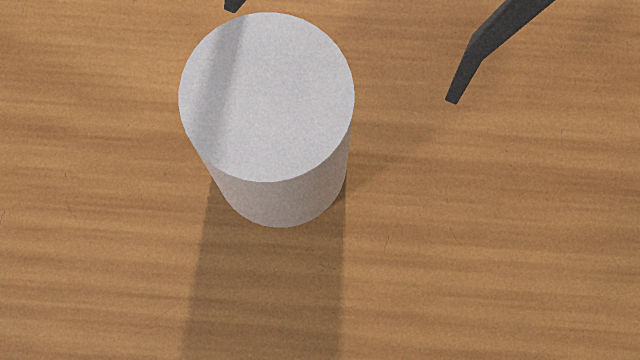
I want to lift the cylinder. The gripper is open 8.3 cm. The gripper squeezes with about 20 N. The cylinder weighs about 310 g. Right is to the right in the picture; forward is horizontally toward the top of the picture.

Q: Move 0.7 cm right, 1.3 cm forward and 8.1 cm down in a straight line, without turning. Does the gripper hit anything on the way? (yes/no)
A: no
